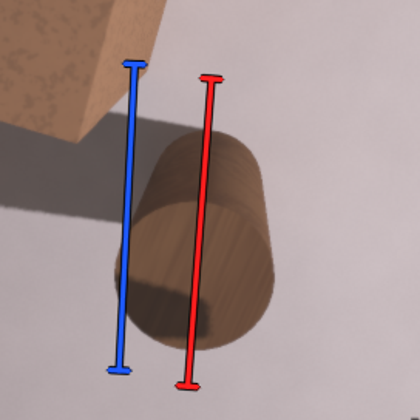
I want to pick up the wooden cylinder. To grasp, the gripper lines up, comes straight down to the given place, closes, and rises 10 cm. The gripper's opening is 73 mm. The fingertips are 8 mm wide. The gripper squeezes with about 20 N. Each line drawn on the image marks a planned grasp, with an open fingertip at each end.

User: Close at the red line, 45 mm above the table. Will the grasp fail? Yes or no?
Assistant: No
